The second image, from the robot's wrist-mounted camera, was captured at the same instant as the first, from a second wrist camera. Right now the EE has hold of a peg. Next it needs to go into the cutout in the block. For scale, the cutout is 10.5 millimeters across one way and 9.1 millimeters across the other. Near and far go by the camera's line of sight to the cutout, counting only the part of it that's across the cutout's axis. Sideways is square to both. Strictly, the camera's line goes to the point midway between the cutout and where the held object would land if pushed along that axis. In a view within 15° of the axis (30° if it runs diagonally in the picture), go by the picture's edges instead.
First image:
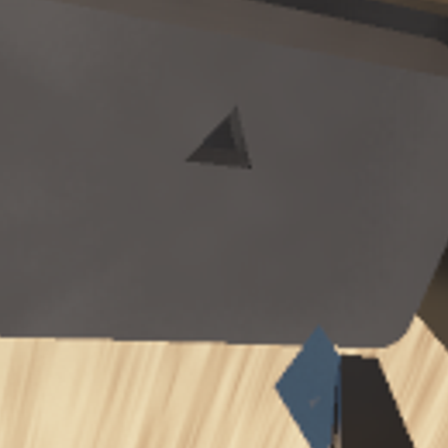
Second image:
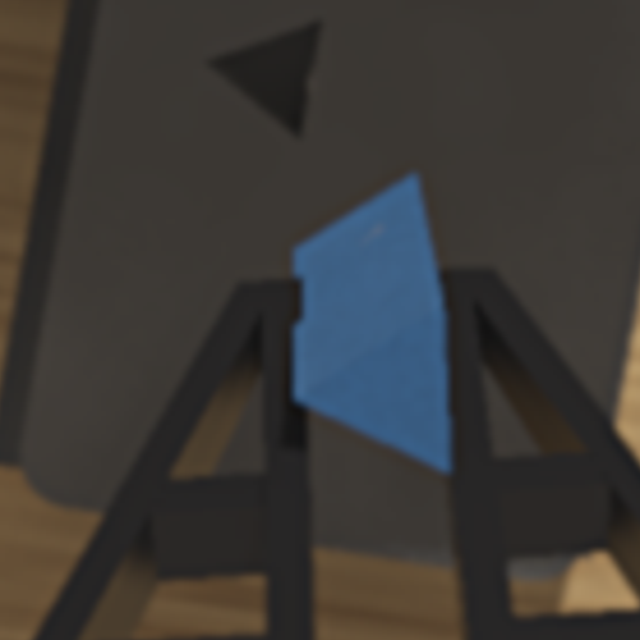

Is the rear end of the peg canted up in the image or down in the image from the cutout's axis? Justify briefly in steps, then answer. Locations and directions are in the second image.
Tip at (377, 245)
20 mm back along its center line: (390, 347)
If it were straight, that would be at (388, 336)
The difference has a component of 11.1 px down in the image
At about 17.01 px/mm, that's 11.1 / 17.01 = 0.7 mm
Its rear end leans asin(0.7 / 20) = 2° that way, so its tip points up in the image
Answer: Down
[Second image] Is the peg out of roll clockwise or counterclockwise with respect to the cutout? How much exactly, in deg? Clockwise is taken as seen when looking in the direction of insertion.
13° counterclockwise
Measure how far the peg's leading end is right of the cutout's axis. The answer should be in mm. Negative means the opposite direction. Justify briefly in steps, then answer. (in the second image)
Tip at (377, 245), cutout at (275, 73)
Gap along the axis ≈ 40.7 mm
Pushed straight in, it lands at (361, 119)
Its miss has a component of 85.4 px right
Scale that way ≈ 12.0 px/mm
Offset = 85.4 / 12.0 = 7.1 mm
Answer: 7.1
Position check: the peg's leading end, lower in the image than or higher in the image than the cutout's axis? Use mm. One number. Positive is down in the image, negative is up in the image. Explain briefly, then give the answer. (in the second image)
Tip at (377, 245), cutout at (275, 73)
Gap along the axis ≈ 40.7 mm
Pushed straight in, it lands at (361, 119)
Its miss has a component of 46.4 px down in the image
Scale that way ≈ 11.77 px/mm
Offset = 46.4 / 11.77 = 3.9 mm
Answer: 3.9
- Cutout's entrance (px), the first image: (224, 145)
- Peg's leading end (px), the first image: (313, 361)
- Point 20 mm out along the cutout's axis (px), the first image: (281, 218)
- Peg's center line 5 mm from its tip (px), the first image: (329, 387)
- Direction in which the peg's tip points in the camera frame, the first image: [-0.40, -0.62, 0.67]
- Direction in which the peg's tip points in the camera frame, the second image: [-0.06, -0.10, 0.99]
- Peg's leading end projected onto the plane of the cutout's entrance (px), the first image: (193, 192)
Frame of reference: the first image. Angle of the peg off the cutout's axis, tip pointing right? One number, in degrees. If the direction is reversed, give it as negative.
2
